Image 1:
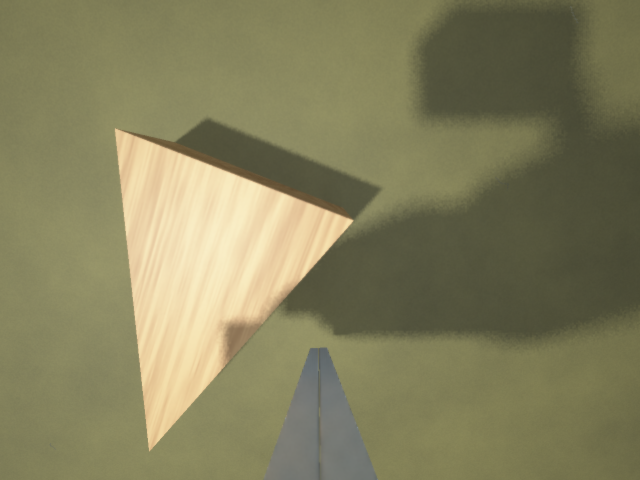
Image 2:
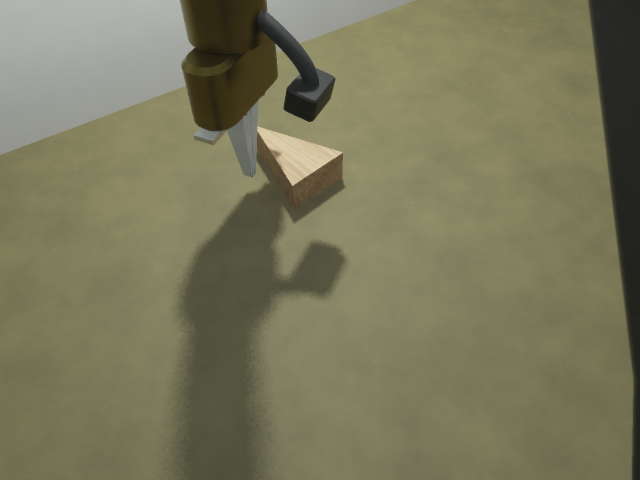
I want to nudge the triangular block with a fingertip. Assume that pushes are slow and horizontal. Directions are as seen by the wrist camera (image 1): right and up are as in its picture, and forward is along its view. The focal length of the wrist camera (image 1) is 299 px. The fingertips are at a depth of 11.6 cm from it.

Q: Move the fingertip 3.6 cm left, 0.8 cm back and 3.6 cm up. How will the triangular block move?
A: It slides along with almost no turn.
